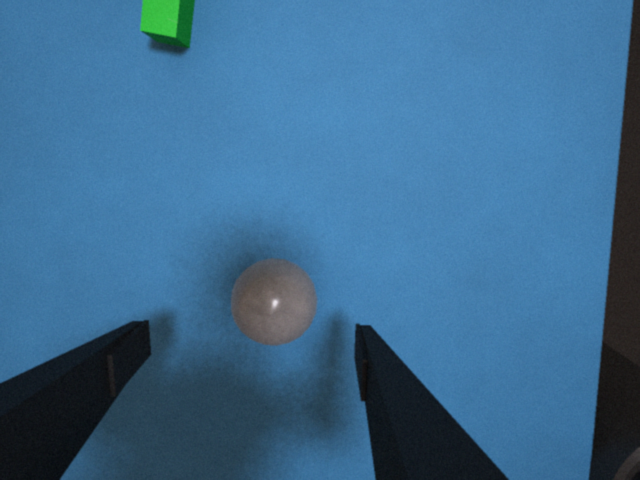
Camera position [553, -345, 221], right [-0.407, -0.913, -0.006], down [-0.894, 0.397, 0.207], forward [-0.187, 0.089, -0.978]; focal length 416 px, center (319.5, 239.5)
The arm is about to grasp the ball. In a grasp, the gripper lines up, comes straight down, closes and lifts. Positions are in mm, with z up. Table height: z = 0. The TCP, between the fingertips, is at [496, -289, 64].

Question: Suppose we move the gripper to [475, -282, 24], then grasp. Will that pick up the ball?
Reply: No.

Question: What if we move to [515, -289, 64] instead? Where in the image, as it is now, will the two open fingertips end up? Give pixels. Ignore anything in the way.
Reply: [127, 296] and [336, 300]

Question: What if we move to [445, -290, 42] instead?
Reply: [221, 407] and [394, 410]

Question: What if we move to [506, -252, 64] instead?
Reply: [60, 350] and [263, 354]

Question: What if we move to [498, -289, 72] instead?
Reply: [139, 342] and [354, 346]
